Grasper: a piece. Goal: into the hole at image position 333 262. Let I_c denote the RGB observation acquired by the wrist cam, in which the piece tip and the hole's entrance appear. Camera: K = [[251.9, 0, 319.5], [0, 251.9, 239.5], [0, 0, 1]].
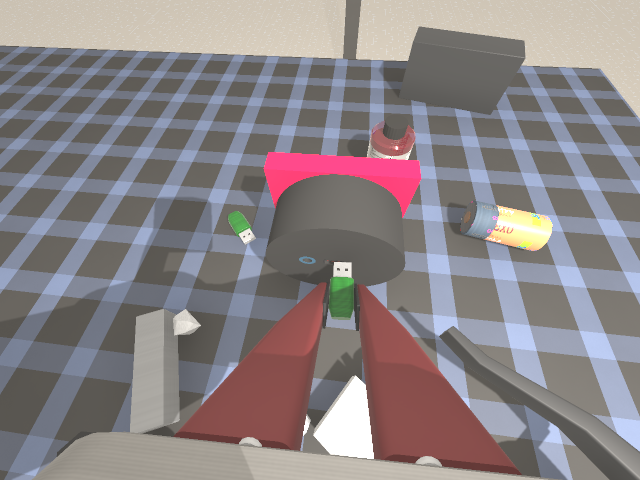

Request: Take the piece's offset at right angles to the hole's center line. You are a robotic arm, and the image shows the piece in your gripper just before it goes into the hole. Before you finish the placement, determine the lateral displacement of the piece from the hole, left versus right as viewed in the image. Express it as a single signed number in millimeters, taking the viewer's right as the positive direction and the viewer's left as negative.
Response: +6.4 mm

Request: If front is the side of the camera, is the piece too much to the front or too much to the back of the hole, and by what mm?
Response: Too much to the front, 2.9 mm.

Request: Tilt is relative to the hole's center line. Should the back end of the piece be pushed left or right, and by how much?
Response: Left, 2°
